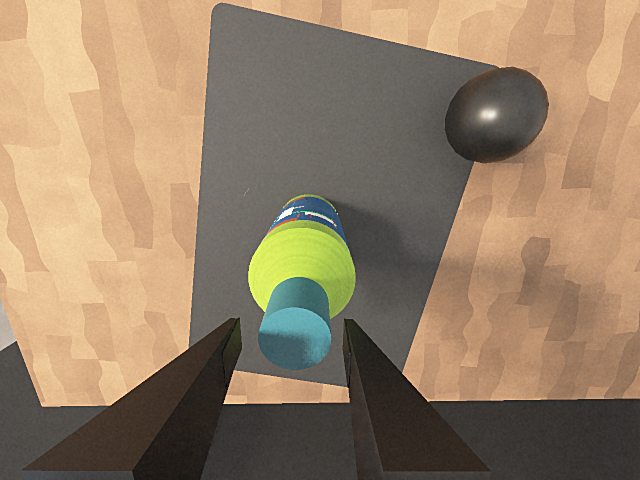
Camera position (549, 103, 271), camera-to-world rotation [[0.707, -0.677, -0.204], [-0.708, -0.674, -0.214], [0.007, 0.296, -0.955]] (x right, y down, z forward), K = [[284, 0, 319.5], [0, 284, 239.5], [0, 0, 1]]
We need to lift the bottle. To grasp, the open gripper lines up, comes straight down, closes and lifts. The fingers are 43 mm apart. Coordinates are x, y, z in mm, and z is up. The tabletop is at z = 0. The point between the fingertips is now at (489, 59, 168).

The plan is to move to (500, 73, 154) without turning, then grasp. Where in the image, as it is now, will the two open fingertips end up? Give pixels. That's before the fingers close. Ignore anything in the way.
(239, 279) and (335, 280)

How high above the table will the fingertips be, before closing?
154 mm

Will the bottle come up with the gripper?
Yes

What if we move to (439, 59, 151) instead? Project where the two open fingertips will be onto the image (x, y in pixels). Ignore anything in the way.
(185, 373) and (269, 373)

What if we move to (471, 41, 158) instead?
(250, 366) and (339, 366)

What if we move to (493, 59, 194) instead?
(228, 374) and (358, 375)

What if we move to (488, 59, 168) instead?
(238, 335) and (340, 336)
